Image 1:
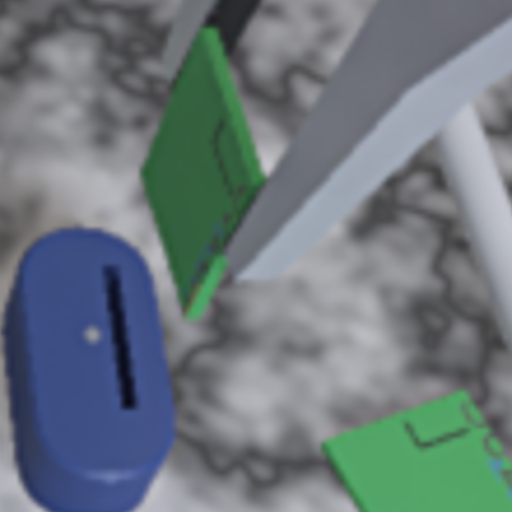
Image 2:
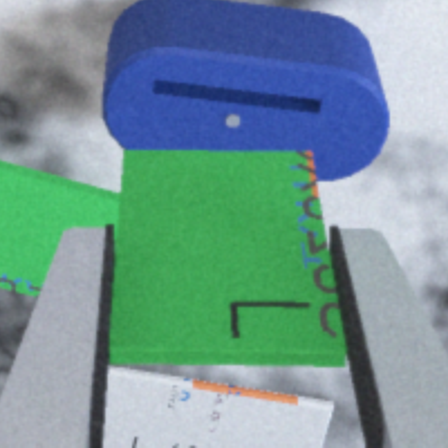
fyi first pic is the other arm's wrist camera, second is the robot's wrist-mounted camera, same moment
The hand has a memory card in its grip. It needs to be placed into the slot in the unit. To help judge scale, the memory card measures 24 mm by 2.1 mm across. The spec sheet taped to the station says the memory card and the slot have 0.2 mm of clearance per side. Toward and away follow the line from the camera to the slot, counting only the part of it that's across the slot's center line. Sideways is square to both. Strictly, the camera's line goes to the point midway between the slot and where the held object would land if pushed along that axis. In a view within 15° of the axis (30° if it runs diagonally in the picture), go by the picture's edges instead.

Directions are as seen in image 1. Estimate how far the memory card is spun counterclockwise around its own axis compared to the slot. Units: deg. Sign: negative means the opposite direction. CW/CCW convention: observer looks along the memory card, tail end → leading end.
8

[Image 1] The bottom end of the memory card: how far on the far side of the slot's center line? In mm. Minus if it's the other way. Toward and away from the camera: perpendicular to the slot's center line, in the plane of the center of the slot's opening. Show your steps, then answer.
Image 1: leading end at [168, 245], slot at [119, 335]
Image 2: leading end at [217, 156], slot at [236, 96]
Let g be the gap along the axis, d the offset away from image 1's camera, and s the offset to the right in image 1
s ≈ 1.3 mm
In image 1 it looks 13.9 mm out along the axis: 0.54 g + 0.84 d = 13.9
In image 2 it looks 7.2 mm out along the axis: 0.59 g - 0.5 d - 0.64 s = 7.2
Solving: g = 17.9 mm, d = 5.0 mm
Answer: 5.0

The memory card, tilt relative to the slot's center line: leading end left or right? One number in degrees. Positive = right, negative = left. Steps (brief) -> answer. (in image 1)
Leading end at [168, 245]
30 mm back along its center line: [229, 114]
If it were straight, that would be at [223, 114]
The difference has a component of 4.9 px right
At about 8.18 px/mm, that's 4.9 / 8.18 = 0.6 mm
Its tail end leans asin(0.6 / 30) = 1° that way, so its leading end points left
Answer: -1
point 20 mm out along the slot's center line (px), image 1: [150, 261]
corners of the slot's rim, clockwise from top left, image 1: [101, 264], [118, 264], [138, 410], [121, 410]
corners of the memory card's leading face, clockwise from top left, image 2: [123, 148], [311, 150], [311, 164], [123, 162]
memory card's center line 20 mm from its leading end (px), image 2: [222, 271]
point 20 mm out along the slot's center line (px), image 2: [243, 192]
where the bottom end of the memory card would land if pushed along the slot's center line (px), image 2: [213, 73]
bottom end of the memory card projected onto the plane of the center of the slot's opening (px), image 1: [139, 312]

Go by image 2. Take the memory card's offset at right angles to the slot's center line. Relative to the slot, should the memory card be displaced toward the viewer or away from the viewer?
Away from the viewer
